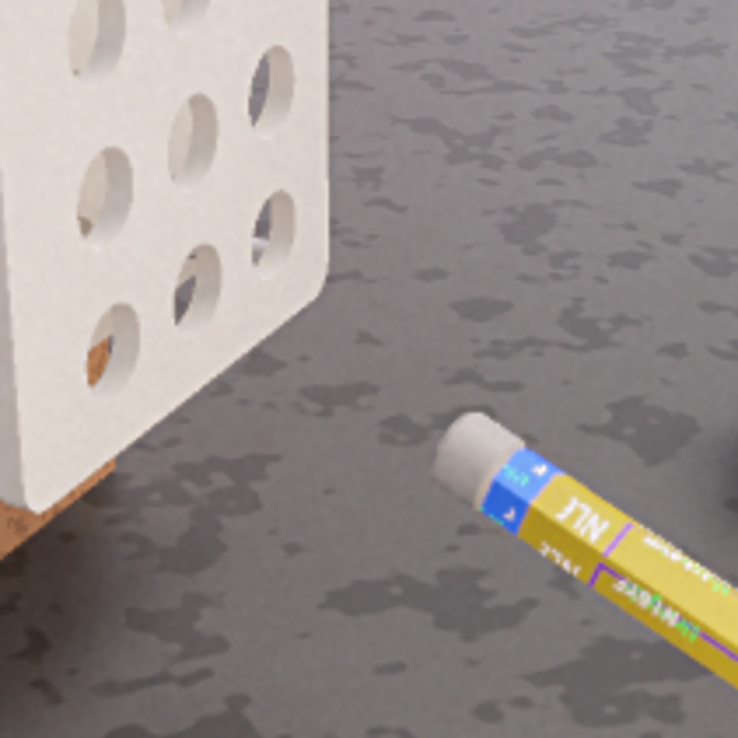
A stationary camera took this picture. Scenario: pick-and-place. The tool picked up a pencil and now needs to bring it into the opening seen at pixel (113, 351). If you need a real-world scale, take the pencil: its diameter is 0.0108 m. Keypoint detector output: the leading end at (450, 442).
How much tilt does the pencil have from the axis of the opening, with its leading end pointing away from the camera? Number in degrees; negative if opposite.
-4
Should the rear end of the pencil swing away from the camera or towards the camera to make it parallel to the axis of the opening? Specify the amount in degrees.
4° towards
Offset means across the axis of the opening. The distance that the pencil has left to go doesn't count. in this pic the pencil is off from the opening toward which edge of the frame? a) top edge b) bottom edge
b
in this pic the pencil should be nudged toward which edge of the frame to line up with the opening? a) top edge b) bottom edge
a
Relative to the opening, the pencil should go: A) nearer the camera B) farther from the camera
A
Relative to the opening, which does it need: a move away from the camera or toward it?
toward
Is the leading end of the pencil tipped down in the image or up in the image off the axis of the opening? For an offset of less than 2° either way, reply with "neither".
up
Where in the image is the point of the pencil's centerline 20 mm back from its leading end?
(575, 528)
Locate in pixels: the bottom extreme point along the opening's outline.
(102, 400)
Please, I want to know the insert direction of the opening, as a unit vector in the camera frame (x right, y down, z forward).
[-0.89, -0.23, 0.40]
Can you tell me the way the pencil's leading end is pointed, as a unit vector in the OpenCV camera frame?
[-0.78, -0.55, 0.30]
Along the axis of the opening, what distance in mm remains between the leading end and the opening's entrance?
41.7 mm
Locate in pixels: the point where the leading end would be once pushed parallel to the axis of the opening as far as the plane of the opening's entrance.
(174, 375)
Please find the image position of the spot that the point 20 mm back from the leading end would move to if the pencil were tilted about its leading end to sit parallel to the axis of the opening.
(593, 477)
